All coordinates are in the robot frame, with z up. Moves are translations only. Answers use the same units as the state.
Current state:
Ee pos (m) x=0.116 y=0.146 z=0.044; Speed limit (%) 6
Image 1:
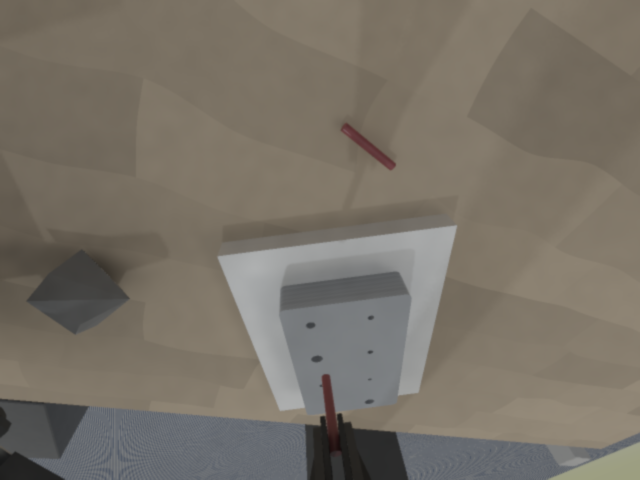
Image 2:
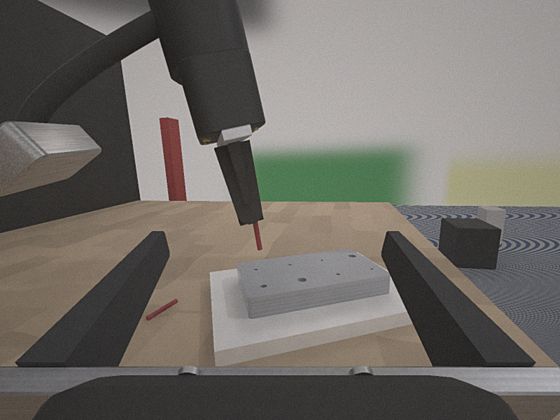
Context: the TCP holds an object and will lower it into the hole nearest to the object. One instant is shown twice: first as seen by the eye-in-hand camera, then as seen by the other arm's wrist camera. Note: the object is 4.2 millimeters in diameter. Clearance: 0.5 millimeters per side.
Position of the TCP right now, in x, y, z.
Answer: x=0.116 y=0.146 z=0.044
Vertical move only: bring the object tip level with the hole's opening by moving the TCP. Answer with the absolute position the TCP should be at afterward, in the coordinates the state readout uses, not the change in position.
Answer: x=0.116 y=0.146 z=0.015
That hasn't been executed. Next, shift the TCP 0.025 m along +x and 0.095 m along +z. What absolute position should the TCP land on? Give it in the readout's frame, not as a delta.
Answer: x=0.141 y=0.146 z=0.139
